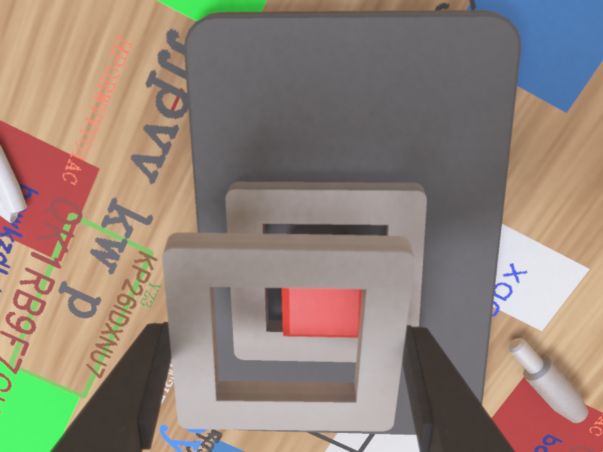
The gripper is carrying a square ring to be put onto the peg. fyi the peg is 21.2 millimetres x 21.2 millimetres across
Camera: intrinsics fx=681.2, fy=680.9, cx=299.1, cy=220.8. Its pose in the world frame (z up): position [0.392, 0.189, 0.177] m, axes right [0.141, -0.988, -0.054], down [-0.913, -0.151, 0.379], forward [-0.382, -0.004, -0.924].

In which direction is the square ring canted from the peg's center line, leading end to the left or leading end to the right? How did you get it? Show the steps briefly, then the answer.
Leading end at (287, 329)
10 mm back along its center line: (287, 359)
If it were straight, that would be at (284, 353)
The difference has a component of 3.2 px to the right
At about 4.67 px/mm, that's 3.2 / 4.67 = 0.7 mm
Its tail end leans asin(0.7 / 10) = 4° that way, so its leading end points to the left
So: Left

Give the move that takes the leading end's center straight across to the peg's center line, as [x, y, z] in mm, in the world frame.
[-0.9, -8.2, 0.0]

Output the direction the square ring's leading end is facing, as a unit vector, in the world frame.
[0.13, 0.08, -0.99]

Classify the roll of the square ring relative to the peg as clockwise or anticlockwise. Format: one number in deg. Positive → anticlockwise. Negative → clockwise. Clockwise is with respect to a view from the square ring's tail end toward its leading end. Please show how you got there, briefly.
Across its leading end, its midline runs from (175, 327) to (399, 330)
Matched to the peg, that would run from (175, 330) to (399, 327)
So it's rolled about 2° clockwise
So: -2

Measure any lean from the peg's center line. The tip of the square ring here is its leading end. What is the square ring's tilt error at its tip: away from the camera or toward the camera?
The tip is off by 8° toward the camera.

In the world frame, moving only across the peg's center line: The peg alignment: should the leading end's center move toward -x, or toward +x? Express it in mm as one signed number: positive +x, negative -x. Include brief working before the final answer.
Move to the right ≈ 8.1 mm, along [0.07, -1.00, 0.00]
Move further from the camera ≈ 1.5 mm, along [-1.00, -0.07, 0.00]
x: 8.1 × 0.07 + 1.5 × -1.0 = -0.9 mm
So: -0.9

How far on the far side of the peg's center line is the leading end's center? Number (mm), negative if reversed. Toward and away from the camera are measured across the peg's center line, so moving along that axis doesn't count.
-1.5

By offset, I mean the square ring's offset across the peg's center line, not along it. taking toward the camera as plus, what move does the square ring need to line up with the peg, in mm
-1.5 mm

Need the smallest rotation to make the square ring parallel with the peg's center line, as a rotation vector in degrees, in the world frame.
[-4, 8, 0]
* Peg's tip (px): (324, 304)
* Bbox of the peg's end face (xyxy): [288, 273, 359, 335]
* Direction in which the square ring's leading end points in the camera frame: [0.00, -0.51, 0.86]
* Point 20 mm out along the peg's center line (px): (322, 349)
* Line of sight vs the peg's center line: 29 degrees
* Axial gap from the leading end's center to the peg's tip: 15.3 mm
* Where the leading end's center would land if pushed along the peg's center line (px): (291, 296)
